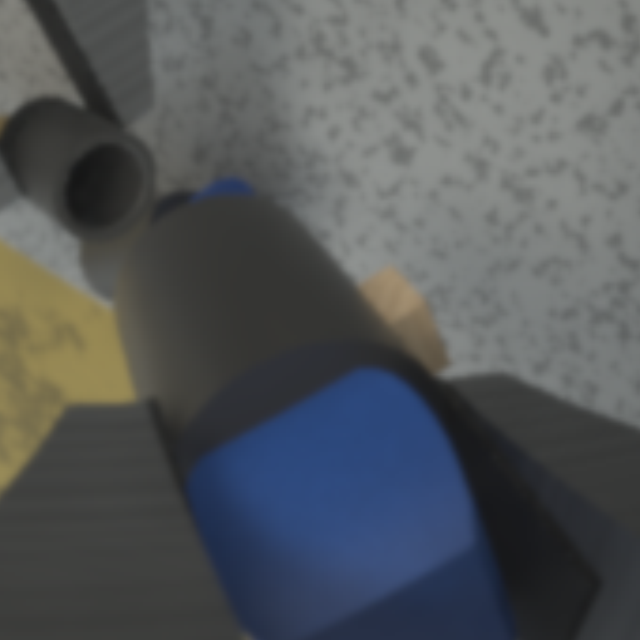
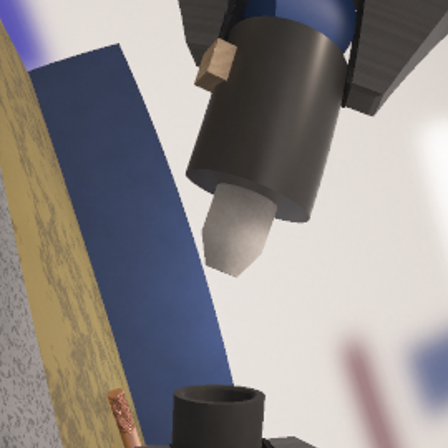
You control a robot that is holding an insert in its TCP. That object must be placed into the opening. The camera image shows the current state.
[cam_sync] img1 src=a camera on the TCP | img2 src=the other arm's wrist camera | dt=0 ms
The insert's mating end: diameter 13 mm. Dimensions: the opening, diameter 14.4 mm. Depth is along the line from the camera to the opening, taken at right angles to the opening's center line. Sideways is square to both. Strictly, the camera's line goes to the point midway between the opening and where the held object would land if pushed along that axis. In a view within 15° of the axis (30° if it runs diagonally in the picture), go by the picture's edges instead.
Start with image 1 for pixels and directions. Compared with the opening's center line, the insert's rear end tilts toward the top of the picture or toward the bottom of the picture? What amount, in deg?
Down, 12 deg
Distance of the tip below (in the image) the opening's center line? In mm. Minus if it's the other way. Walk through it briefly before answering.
Tip at [193, 244], opening at [106, 187]
Gap along the axis ≈ 24.6 mm
Pushed straight in, it lands at [106, 187]
Its miss has a component of 0.0 px toward the bottom of the picture
Scale that way ≈ 6.26 px/mm
Offset = 0.0 / 6.26 = 0.0 mm
Answer: 0.0
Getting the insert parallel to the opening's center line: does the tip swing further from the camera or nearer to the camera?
Nearer
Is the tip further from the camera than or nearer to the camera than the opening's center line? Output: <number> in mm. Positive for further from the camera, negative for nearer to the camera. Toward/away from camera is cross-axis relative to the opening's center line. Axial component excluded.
0.0
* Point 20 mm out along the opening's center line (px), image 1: [175, 232]
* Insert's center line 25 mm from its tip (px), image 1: [239, 330]
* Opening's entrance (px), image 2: [219, 393]
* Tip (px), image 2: [221, 271]
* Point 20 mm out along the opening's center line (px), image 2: [221, 294]
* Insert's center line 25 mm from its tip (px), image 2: [259, 158]
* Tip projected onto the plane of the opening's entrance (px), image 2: [219, 393]
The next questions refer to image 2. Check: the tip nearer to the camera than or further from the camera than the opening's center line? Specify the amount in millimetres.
0.0 mm
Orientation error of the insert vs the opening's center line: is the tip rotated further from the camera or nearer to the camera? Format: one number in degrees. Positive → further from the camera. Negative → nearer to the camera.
+4
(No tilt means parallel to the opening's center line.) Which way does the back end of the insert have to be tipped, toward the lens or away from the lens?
Away from the lens
